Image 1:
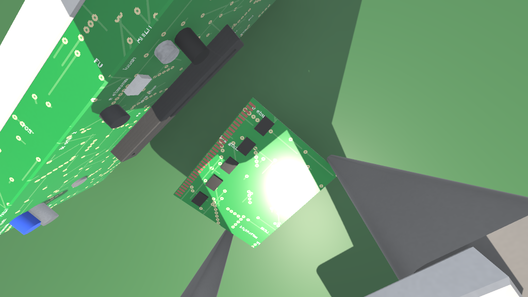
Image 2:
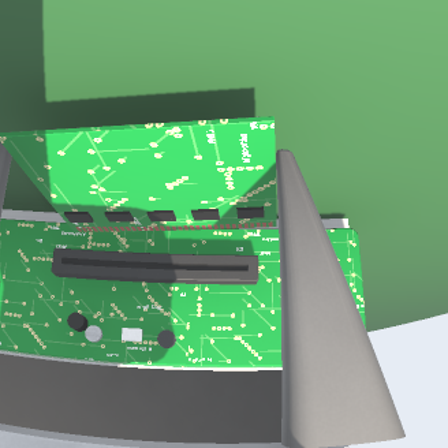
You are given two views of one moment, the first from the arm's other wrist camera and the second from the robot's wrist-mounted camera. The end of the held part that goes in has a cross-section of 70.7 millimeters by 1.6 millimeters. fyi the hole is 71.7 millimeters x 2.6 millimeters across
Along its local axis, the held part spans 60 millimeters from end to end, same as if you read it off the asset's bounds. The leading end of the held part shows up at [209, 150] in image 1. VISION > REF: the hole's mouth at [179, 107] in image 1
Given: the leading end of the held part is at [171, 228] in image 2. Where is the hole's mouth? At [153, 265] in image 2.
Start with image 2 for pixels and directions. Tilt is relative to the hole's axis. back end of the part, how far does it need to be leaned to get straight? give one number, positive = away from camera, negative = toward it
-7°

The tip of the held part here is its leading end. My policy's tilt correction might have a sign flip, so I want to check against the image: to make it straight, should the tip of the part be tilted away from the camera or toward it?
The tip should be tilted away from the camera.

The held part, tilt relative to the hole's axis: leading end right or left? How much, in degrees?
Right, 7°

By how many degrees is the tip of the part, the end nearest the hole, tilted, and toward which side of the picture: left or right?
7° to the right

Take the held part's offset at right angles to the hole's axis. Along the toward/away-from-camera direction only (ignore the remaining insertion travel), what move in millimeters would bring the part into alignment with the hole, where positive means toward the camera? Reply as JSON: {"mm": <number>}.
{"mm": 5.2}

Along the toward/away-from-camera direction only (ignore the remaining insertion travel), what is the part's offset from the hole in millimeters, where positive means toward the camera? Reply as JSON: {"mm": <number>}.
{"mm": -5.2}
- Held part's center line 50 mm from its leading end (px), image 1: [280, 203]
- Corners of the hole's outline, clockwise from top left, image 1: [234, 49], [235, 50], [135, 153], [131, 155]
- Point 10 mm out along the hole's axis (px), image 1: [194, 124]
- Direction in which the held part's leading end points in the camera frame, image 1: [-0.76, -0.61, -0.21]
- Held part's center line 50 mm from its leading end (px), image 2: [135, 149]
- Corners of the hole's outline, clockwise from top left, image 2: [63, 257], [247, 264], [247, 271], [62, 263]
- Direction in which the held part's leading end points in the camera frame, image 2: [0.15, 0.58, 0.80]
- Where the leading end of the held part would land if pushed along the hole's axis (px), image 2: [174, 247]
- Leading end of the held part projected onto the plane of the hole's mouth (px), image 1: [176, 116]
